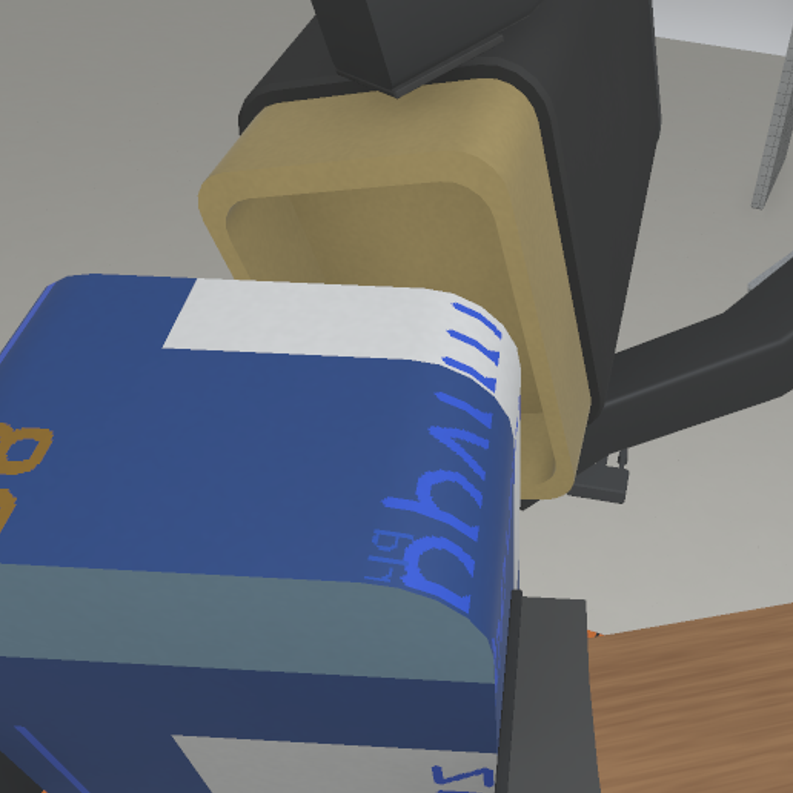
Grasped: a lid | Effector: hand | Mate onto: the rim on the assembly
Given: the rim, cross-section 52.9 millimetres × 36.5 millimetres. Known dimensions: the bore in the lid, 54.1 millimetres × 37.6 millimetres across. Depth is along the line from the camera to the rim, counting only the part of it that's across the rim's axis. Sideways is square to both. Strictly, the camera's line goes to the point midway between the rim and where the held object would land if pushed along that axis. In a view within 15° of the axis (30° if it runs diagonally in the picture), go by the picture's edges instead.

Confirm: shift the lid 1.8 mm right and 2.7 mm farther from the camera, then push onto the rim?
No. Tilt the lid's tail end 7 degrees left and 4 degrees farther from the camera, pivoting on its leading end. Turn it 12 degrees counterclockwise, as seen from its tail end. Then make that move, and slide it straight on.

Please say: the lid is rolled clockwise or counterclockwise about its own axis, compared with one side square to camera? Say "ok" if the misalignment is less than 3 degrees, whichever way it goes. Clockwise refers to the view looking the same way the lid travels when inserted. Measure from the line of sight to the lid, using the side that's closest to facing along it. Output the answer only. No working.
counterclockwise

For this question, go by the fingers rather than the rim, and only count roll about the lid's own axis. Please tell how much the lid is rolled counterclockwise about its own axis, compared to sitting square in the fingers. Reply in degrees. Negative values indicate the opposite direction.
0

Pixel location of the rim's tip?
(407, 361)

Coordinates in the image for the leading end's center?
(323, 514)

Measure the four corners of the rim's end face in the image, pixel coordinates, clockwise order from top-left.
(179, 176), (498, 145), (579, 500), (350, 496)

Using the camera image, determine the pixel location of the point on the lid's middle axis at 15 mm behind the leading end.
(289, 638)

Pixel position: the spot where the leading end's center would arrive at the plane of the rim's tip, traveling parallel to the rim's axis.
(400, 340)

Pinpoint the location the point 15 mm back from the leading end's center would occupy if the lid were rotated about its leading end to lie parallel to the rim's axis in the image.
(268, 638)
